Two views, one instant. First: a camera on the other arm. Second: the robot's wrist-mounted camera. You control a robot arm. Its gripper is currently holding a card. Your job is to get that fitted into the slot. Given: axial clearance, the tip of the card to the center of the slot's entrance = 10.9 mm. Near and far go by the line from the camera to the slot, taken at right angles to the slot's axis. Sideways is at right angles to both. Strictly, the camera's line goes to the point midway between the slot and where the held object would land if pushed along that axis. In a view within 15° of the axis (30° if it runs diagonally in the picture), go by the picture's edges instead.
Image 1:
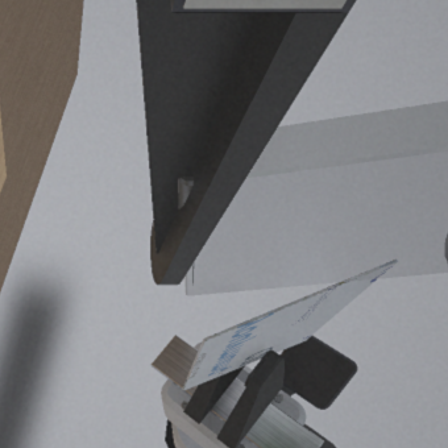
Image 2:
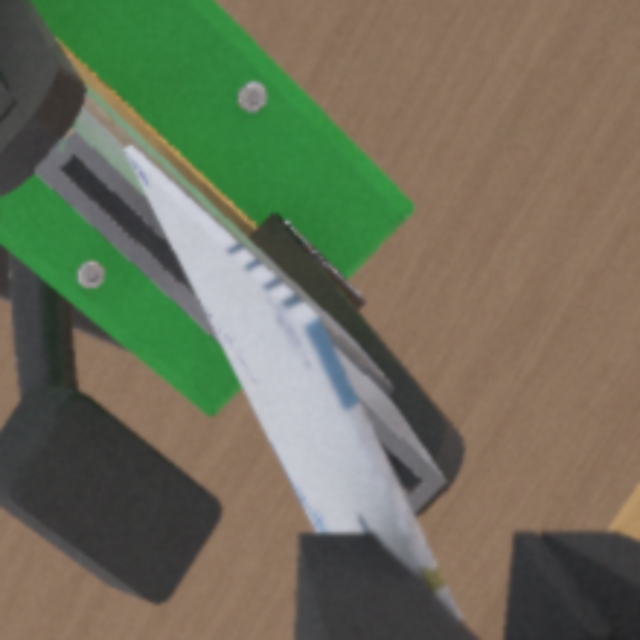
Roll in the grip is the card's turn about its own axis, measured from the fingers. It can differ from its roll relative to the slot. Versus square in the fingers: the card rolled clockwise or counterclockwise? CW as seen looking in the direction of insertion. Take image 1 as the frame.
counterclockwise

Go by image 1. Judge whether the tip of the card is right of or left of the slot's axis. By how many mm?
right, 1.1 mm

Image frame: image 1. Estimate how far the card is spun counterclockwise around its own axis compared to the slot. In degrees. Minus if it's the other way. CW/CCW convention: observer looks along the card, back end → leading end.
-20

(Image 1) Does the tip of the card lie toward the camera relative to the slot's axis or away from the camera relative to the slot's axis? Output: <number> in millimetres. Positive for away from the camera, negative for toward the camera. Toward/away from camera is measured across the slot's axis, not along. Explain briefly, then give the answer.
Leading end at (300, 300), slot at (308, 273)
Gap along the axis ≈ 10.9 mm
Pushed straight in, it lands at (308, 283)
Its miss has a component of 9.8 px toward the camera
Scale that way ≈ 3.74 px/mm
Offset = 9.8 / 3.74 = 2.6 mm
=> -2.6

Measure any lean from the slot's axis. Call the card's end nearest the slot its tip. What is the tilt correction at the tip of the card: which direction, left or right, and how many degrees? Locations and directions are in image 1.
Left, 5°

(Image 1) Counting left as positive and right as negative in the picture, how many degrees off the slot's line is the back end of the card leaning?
5°

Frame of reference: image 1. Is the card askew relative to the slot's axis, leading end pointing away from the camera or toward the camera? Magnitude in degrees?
toward, 1°

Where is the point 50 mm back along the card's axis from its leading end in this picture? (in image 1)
(261, 344)

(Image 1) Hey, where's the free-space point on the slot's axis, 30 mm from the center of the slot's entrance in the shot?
(287, 314)

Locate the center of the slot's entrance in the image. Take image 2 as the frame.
(248, 332)

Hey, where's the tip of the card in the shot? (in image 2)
(242, 376)

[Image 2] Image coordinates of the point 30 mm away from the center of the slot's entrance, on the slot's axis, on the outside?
(276, 401)

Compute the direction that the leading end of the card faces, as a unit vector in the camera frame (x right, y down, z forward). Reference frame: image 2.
[-0.08, -0.36, 0.93]

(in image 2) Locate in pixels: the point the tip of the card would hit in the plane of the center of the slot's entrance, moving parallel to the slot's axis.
(234, 353)
